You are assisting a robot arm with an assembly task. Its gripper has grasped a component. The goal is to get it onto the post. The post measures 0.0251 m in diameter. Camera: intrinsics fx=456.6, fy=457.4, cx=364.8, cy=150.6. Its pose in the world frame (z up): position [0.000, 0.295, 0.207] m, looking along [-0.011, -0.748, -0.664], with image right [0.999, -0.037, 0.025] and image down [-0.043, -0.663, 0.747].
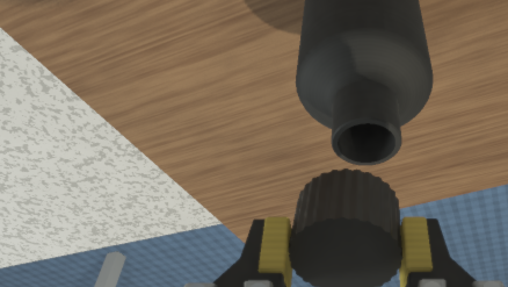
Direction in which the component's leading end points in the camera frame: [0.02, -0.60, 0.80]
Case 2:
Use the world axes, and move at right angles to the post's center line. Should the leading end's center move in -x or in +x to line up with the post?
+x
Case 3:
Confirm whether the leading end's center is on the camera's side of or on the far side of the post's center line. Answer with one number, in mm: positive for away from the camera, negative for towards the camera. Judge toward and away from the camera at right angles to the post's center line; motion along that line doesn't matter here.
-0.2
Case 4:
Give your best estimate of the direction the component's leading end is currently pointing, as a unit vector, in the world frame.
[0.03, -0.20, -0.98]
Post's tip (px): x=366, y=144
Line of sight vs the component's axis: 44°
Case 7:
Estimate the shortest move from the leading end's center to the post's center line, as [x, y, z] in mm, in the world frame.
[6.4, -0.5, 0.0]
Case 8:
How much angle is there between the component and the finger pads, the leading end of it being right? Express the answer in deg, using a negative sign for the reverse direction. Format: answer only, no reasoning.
3
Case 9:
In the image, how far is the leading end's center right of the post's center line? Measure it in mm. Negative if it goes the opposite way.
-6.5
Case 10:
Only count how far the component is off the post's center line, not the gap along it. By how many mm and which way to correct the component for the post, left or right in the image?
6.5 mm right
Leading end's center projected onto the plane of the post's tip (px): x=348, y=143
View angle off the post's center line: 48°
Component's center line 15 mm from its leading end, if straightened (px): x=348, y=251
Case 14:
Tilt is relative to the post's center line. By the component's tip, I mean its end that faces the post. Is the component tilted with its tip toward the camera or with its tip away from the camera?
It's tilted 12° with its tip away from the camera.
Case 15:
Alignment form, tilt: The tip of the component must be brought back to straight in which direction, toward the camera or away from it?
The tip must be brought back 12° toward the camera.
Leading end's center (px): x=348, y=208
